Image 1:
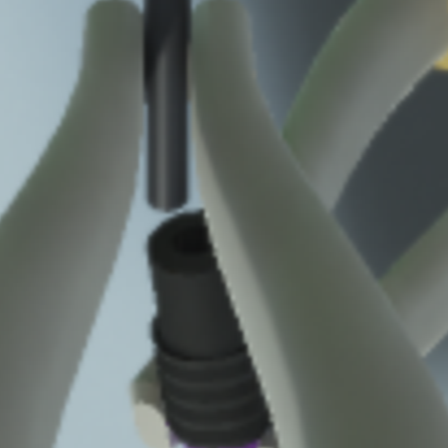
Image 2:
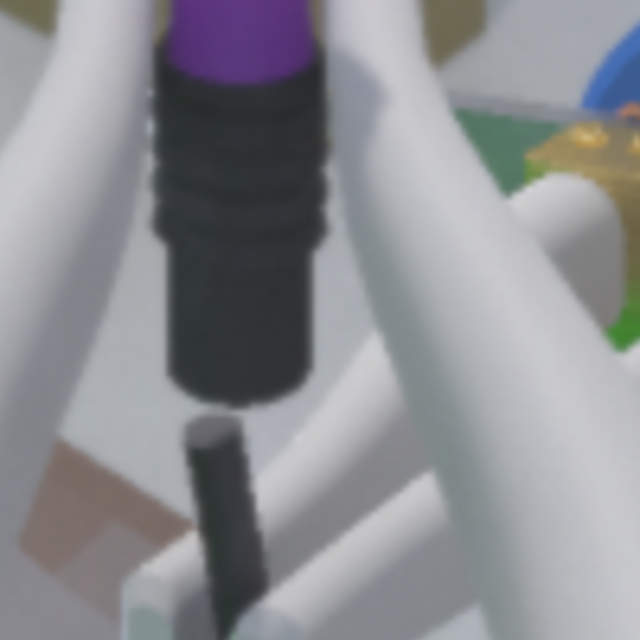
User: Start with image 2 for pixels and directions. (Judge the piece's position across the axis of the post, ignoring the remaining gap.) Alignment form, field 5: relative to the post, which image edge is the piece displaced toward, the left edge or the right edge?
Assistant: Right edge
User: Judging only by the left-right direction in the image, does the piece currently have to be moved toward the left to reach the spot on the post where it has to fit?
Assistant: Yes
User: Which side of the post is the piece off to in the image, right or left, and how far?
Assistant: Right, 3.0 mm
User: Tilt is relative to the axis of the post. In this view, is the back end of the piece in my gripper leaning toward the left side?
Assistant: No
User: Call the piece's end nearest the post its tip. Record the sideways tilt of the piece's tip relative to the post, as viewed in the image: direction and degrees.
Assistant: Left, 8.4°
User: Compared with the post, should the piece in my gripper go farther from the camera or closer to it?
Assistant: It should go farther from the camera.
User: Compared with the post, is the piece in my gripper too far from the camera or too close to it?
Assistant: It's too close to the camera.
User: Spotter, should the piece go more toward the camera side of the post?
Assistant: No
